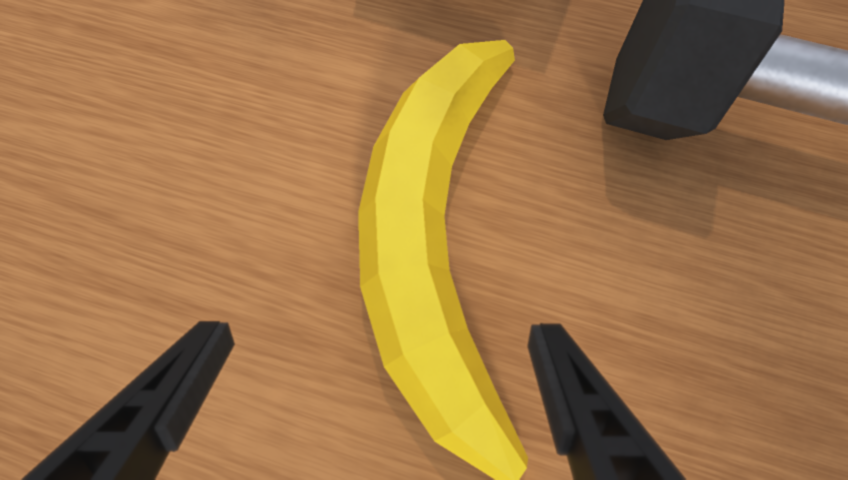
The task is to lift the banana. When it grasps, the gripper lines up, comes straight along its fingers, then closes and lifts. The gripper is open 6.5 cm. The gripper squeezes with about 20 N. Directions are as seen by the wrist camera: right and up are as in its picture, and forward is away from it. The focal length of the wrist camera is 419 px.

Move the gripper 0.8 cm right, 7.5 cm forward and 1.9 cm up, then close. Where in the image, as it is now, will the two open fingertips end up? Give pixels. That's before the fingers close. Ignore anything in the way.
[337, 242] and [501, 243]

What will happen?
It's held firmly, and lifts cleanly.

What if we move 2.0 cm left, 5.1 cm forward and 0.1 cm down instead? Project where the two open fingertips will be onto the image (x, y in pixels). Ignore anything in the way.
[241, 303] and [431, 304]

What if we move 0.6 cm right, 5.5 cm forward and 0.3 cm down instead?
[320, 305] and [505, 306]

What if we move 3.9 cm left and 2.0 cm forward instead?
[119, 315] and [362, 317]

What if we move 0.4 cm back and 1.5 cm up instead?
[223, 267] and [533, 269]
